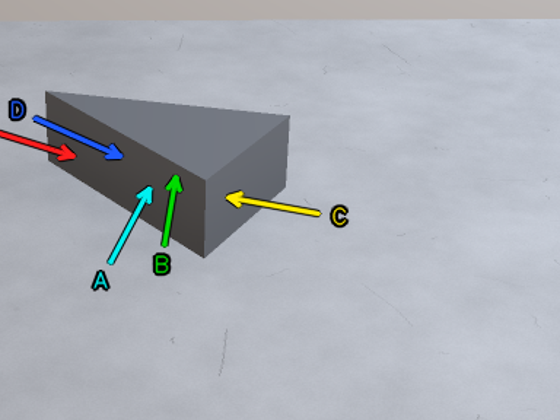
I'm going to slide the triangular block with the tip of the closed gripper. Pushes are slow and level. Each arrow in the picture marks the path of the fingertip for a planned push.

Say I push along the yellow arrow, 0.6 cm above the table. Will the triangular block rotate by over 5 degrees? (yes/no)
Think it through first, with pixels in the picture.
The push goes from (318, 213) to (228, 197).
In the picture, it goes mostly left.
The center of mass is at (177, 163). Projected to the push's height, it's at (176, 188).
The push's line passes through the center of mass.
Pushing left, through the center of mass, slides it with almost no turn.
Answer: no
